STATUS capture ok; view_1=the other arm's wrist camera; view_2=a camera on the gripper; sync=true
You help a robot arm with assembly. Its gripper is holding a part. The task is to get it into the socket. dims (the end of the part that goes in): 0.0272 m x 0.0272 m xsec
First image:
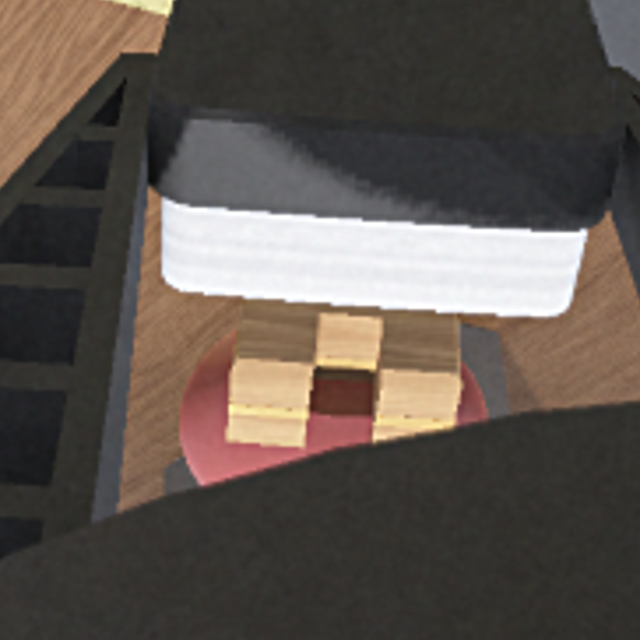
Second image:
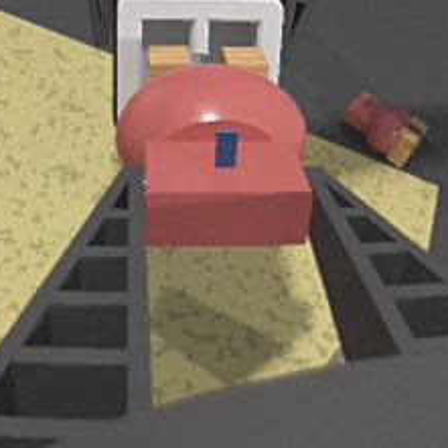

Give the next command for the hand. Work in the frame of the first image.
It's lined up and straight, so guide it straight in.

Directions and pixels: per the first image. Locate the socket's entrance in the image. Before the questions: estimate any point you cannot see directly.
(368, 184)

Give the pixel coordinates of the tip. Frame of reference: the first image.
(351, 294)

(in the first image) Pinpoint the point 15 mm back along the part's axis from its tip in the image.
(339, 378)

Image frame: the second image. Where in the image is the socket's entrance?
(198, 77)

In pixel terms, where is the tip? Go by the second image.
(202, 96)

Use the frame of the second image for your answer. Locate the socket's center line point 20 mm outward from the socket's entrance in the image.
(205, 106)

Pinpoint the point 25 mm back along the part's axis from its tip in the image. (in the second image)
(211, 140)

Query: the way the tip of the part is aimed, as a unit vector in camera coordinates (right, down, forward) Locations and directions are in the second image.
[0.02, -0.37, 0.93]

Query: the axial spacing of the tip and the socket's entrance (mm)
16.4

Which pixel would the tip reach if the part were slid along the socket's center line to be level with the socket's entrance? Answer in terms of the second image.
(196, 73)

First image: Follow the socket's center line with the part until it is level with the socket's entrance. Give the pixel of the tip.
(363, 190)
